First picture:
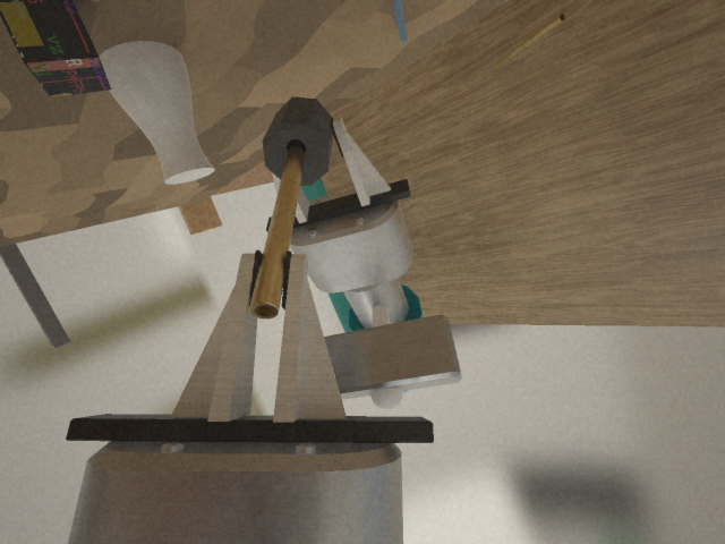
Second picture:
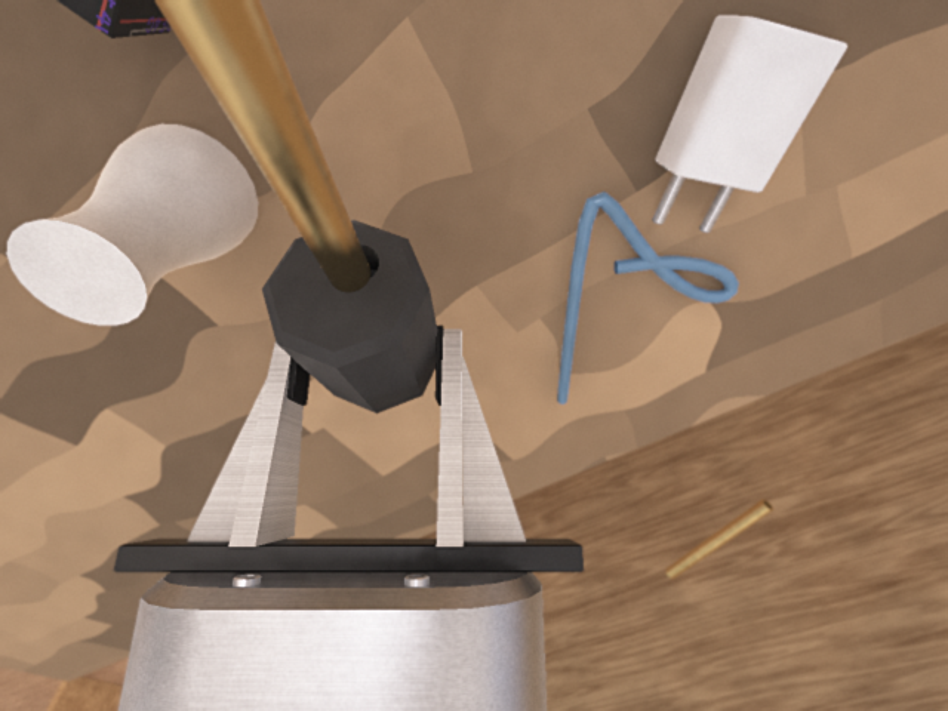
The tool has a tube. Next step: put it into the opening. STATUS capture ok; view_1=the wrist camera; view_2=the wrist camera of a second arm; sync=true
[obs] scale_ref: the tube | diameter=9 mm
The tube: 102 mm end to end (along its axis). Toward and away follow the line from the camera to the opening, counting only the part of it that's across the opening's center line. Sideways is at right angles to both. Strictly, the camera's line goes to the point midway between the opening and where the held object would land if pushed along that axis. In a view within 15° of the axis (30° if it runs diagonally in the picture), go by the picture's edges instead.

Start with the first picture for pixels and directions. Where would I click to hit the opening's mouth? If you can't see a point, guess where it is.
(296, 148)

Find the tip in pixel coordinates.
(296, 154)

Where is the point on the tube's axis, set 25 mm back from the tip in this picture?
(291, 179)

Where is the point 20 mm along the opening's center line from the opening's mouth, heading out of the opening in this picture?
(290, 166)

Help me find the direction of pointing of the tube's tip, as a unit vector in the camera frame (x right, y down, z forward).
[-0.04, -0.72, 0.69]

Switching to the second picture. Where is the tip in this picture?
(350, 273)

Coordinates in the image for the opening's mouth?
(357, 263)

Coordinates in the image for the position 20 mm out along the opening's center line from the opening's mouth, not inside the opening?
(328, 200)

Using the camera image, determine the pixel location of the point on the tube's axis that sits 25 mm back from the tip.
(311, 198)

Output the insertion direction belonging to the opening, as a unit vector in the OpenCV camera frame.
[0.00, 0.36, 0.93]

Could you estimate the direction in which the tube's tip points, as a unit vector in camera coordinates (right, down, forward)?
[-0.02, 0.31, 0.95]

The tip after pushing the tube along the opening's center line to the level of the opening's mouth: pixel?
(350, 274)

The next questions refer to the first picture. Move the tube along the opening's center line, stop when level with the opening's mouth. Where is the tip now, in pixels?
(296, 154)

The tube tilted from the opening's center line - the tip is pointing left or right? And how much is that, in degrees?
3° left

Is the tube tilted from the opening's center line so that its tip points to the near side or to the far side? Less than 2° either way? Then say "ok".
ok

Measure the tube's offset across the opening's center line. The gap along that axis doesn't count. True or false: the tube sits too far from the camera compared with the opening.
True

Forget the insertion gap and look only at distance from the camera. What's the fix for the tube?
Move it toward the camera.

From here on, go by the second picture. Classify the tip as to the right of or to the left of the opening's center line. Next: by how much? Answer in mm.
2.3 mm left
